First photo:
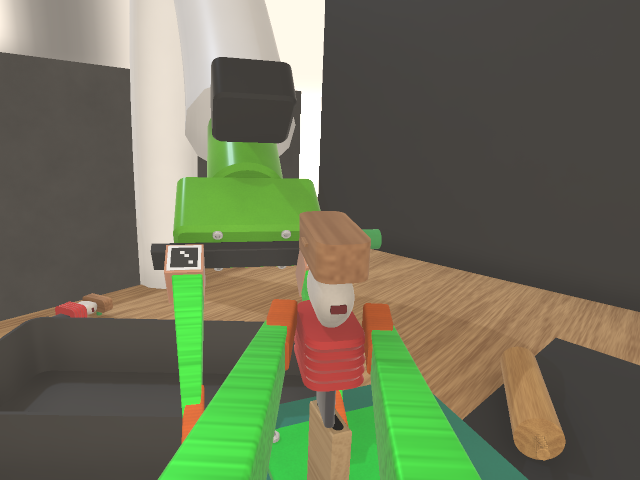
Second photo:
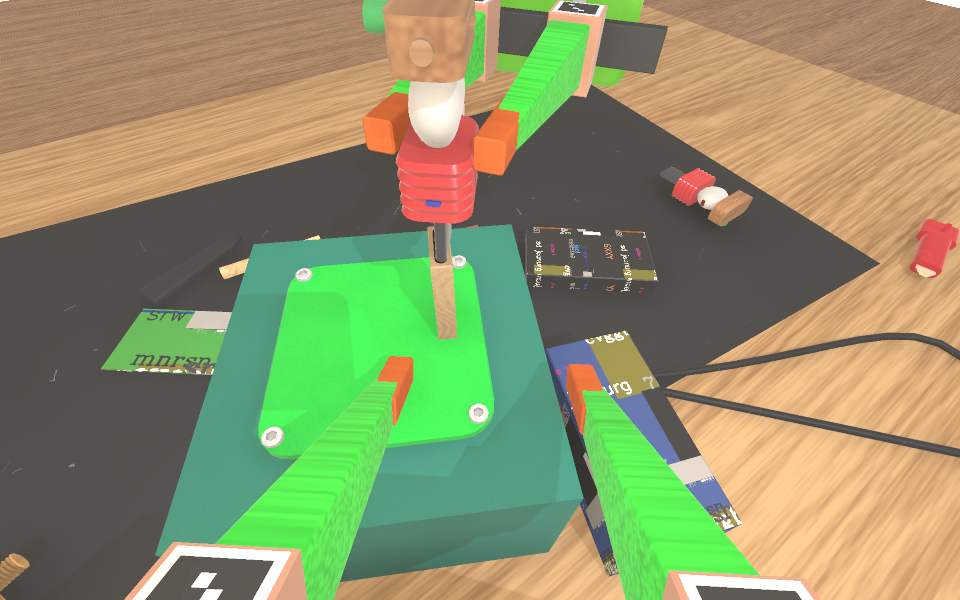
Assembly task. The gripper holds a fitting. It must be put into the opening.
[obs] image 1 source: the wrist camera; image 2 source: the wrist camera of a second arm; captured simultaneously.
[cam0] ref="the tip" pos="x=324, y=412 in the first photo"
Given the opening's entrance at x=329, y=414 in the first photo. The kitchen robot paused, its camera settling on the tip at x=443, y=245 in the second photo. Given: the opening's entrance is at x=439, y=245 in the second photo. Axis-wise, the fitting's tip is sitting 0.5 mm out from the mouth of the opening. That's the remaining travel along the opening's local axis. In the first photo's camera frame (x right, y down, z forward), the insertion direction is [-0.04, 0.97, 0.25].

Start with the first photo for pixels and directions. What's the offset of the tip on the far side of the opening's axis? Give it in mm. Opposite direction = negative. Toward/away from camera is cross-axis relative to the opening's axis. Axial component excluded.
0
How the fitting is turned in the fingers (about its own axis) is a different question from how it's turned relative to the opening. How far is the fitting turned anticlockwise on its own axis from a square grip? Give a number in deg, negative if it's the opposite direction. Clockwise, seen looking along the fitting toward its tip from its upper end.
14
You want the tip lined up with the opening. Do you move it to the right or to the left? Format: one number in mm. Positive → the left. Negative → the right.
-2
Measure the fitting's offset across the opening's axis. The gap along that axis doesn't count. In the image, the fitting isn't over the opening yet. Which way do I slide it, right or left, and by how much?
Right, 2 mm
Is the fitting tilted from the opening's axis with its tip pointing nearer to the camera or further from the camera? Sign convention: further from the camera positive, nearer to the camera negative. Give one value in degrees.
4
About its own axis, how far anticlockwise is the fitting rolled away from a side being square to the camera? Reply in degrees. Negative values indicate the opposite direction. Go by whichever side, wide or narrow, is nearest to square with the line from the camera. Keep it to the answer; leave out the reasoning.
14
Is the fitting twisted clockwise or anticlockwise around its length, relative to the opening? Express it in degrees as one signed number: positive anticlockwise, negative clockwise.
-11
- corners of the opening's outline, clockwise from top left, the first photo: x=315, y=402, x=325, y=400, x=345, y=428, x=334, y=431
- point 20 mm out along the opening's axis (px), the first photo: x=332, y=356
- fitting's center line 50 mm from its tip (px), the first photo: x=330, y=262
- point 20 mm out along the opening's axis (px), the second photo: x=434, y=186
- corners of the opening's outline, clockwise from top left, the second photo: x=431, y=228, x=443, y=227, x=447, y=262, x=434, y=263
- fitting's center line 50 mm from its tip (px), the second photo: x=436, y=55
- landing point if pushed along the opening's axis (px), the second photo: x=444, y=247
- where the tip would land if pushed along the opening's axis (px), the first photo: x=324, y=413
